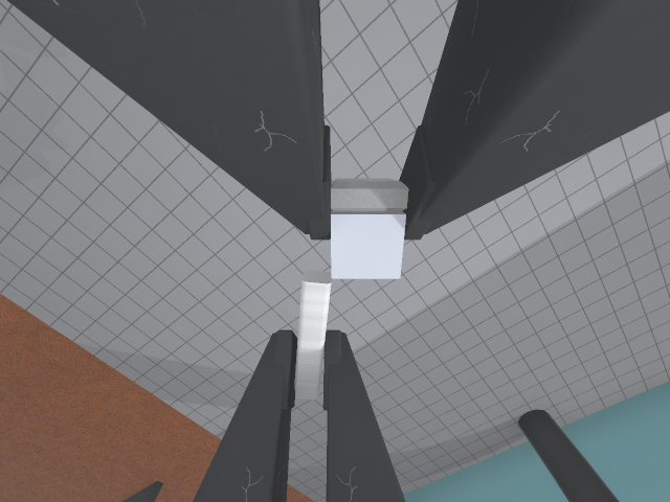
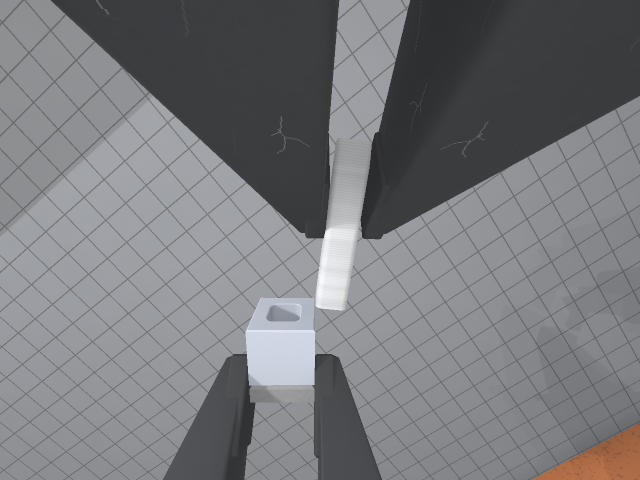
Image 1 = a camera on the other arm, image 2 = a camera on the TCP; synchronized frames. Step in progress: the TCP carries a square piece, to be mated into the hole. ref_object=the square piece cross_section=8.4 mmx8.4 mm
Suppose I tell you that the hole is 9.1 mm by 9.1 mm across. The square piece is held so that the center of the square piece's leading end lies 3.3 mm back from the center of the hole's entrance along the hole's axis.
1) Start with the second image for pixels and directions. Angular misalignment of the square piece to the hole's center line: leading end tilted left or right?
Left

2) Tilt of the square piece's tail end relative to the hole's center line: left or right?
Right

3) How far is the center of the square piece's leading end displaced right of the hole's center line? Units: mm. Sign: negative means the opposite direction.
+13

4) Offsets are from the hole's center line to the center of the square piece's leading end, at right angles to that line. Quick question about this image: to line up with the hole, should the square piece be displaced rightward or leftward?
It should be displaced leftward.

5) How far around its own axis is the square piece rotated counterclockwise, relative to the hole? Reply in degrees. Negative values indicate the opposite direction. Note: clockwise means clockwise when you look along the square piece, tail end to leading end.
0

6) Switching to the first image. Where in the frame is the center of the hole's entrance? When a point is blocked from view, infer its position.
[362, 266]

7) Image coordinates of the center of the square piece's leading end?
[317, 276]

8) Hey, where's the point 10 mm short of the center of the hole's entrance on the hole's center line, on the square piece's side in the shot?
[360, 297]

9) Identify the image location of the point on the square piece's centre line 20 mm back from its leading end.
[312, 333]

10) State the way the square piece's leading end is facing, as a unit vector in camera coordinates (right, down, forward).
[0.11, -0.94, -0.32]

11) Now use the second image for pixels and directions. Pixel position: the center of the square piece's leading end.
[329, 301]

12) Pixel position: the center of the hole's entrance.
[284, 311]

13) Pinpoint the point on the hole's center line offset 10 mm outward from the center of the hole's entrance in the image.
[283, 279]

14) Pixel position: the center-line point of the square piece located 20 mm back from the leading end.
[340, 233]

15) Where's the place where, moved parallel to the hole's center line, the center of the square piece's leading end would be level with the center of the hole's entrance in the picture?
[329, 311]

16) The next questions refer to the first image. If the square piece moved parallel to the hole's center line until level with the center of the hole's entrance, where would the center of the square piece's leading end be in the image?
[317, 266]
